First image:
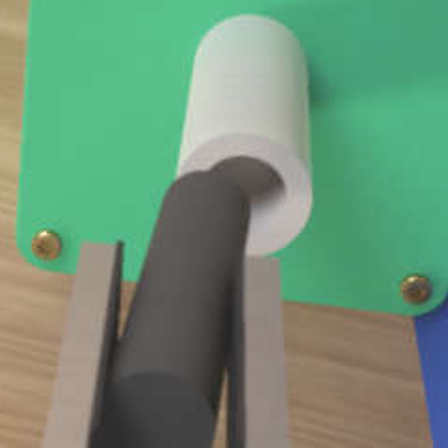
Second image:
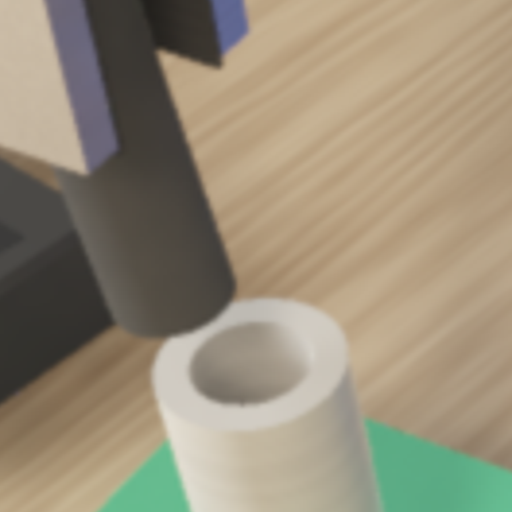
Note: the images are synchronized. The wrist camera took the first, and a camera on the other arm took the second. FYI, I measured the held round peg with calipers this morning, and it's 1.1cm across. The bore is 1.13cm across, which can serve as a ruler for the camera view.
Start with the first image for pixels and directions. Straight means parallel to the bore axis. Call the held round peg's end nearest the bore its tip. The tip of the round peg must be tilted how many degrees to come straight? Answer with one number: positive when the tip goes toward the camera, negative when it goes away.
+2°
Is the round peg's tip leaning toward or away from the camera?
It's leaning away from the camera.
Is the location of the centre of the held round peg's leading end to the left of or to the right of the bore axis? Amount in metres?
0.0044 m left
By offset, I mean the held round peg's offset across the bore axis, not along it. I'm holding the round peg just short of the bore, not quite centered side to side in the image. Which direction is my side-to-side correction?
Rightward.
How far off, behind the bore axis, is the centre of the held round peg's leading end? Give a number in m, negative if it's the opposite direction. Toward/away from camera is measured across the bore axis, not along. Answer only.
-0.0025
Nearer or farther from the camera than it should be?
nearer
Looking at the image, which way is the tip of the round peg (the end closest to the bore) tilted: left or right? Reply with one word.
right
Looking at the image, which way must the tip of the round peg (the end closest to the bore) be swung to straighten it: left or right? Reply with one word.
left
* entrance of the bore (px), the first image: (242, 195)
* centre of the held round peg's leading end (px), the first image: (206, 211)
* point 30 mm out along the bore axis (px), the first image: (235, 314)
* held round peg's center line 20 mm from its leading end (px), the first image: (188, 285)
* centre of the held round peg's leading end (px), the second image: (174, 295)
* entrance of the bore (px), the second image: (250, 363)
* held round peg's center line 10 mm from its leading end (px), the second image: (140, 206)
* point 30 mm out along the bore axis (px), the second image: (179, 89)
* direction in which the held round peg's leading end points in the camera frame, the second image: [0.08, 0.64, 0.76]
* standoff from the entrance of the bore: 0.0106 m
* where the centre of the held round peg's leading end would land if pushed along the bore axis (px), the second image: (199, 385)
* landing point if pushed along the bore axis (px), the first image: (210, 174)
